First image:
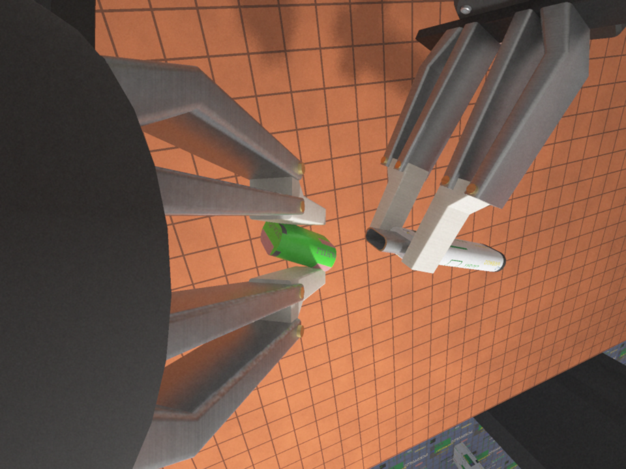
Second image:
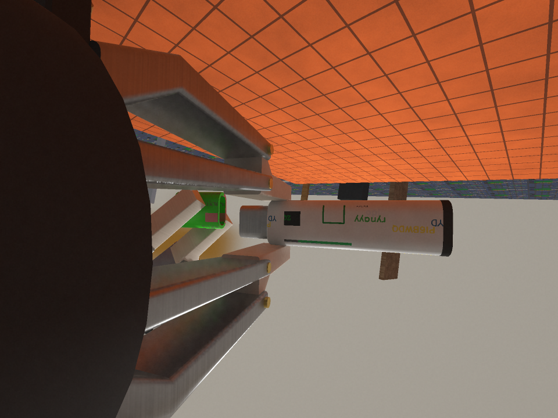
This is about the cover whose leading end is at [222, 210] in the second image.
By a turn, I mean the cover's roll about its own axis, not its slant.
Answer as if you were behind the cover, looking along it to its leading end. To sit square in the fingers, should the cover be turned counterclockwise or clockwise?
Counterclockwise
